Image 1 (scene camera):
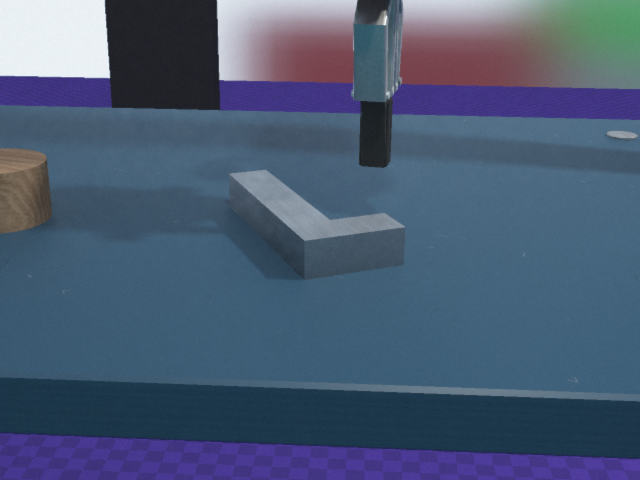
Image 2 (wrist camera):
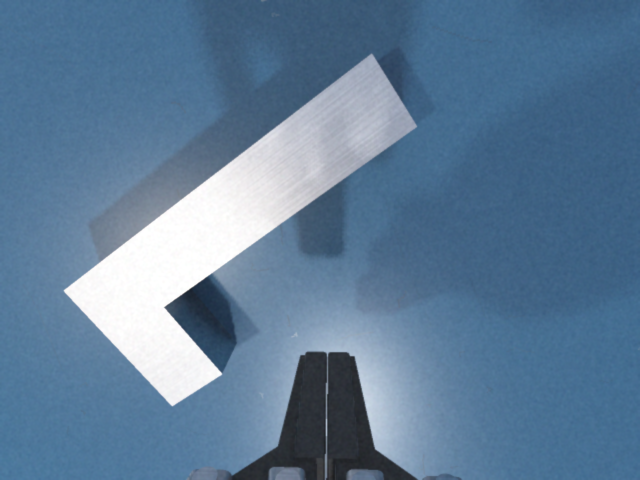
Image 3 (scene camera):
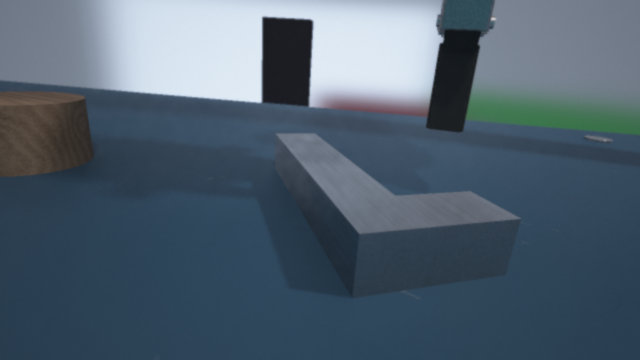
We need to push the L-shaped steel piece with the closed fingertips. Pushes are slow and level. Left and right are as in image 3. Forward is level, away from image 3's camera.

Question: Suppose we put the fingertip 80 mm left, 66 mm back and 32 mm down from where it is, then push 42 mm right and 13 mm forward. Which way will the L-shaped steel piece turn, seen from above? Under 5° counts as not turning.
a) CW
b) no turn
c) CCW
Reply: c
